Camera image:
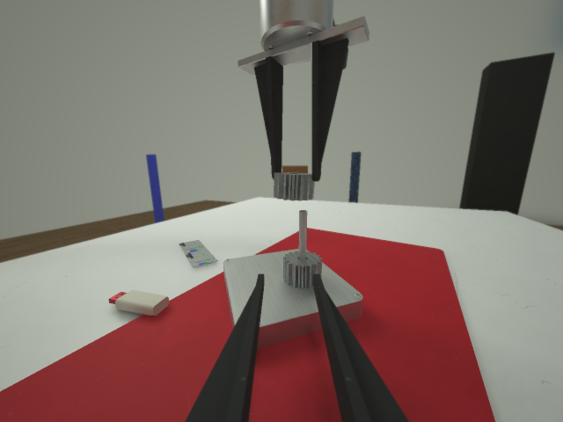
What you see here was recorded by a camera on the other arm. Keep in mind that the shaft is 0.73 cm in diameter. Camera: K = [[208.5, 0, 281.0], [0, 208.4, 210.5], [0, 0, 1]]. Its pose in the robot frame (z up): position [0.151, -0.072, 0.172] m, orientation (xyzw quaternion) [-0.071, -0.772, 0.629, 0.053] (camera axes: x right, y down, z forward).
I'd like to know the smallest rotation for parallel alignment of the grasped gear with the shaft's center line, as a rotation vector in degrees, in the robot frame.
[2, 2, 0]
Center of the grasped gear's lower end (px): (293, 197)
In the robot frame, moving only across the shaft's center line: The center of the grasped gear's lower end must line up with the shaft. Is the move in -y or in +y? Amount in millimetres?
Hard to tell from this view: probably between 1.0 mm +y and 13.0 mm +y. A closer look or another angle would help.
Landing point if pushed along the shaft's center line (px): (293, 209)
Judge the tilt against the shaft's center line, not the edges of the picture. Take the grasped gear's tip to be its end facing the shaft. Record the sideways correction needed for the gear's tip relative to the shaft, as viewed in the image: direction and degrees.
Right, 3°
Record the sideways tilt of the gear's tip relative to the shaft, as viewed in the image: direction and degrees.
Left, 3°
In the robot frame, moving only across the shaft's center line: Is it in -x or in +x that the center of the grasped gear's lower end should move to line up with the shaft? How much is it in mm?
7.6 mm -x
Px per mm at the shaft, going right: 1.1
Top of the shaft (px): (303, 210)
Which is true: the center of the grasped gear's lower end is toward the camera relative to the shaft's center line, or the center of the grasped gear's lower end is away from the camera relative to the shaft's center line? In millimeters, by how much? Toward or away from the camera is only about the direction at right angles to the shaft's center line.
Unclear from this view: probably between 2.0 mm away and 21.0 mm away. I'd look again from closer, or from another side.
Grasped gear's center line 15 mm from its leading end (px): (294, 181)
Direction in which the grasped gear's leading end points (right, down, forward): [-0.03, 0.97, 0.23]
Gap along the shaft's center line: 11.5 mm
